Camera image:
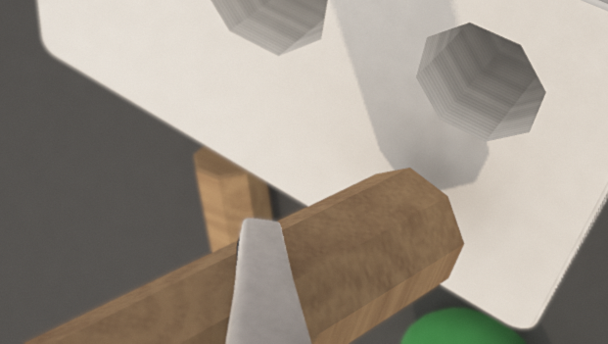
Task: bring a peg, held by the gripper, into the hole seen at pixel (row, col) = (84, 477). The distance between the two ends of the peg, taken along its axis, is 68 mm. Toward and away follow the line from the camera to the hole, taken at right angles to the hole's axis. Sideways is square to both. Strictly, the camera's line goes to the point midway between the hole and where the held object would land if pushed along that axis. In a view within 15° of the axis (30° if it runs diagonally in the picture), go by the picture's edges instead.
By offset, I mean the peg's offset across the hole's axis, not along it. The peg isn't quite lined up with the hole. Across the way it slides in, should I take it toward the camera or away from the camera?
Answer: toward
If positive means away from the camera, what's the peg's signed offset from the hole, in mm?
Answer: +20.0 mm
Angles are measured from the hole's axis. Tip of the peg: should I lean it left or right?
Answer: Left.
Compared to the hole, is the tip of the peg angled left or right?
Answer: Right.
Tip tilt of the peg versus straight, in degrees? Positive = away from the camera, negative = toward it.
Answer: +5.5°
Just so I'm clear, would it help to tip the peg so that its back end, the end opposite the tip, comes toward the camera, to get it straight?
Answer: No
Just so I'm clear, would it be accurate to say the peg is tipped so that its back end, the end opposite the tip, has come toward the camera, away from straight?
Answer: Yes
